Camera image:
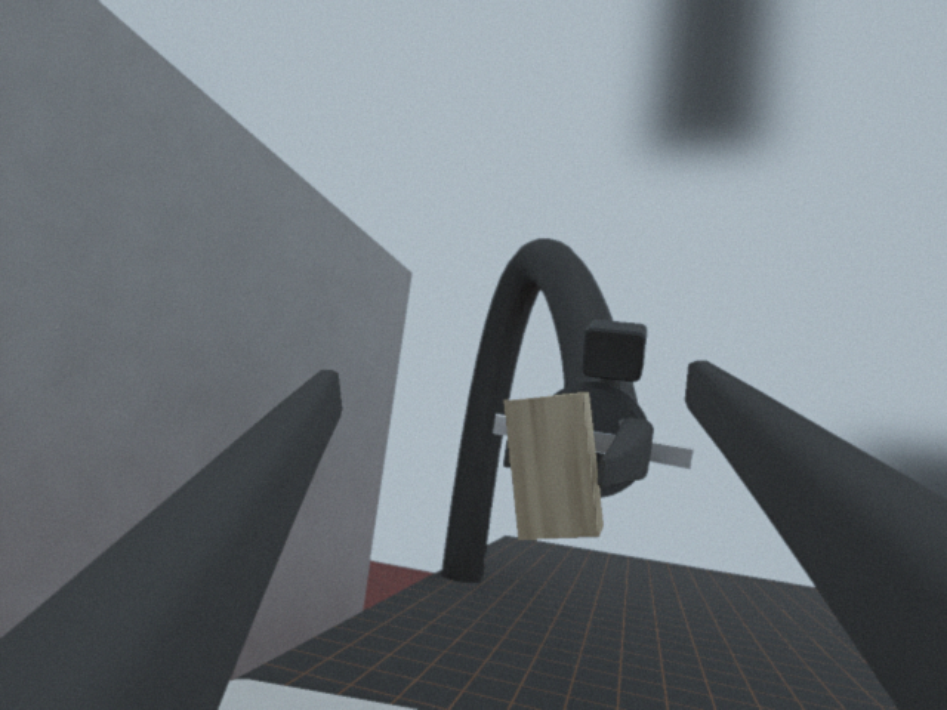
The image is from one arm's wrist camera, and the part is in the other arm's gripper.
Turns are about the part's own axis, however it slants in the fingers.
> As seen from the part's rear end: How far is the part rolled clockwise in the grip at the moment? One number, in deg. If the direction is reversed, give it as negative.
14.8

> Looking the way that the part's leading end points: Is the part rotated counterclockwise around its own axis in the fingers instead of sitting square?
No
